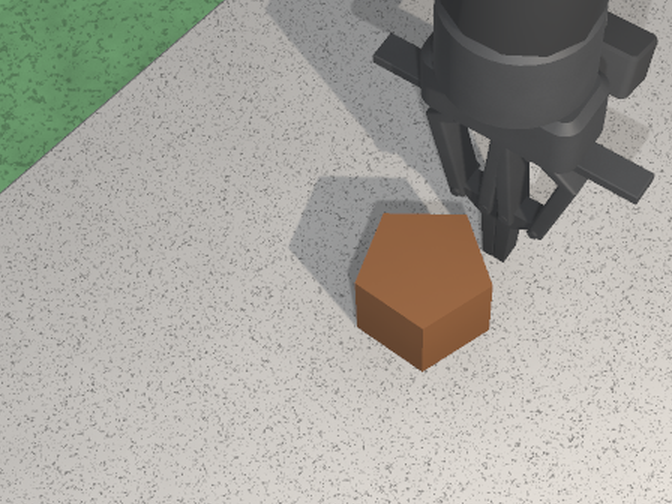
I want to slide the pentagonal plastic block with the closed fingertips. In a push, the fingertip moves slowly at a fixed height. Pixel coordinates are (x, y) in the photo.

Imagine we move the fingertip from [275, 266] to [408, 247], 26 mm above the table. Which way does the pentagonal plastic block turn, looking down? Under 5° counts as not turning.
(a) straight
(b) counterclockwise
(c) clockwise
c
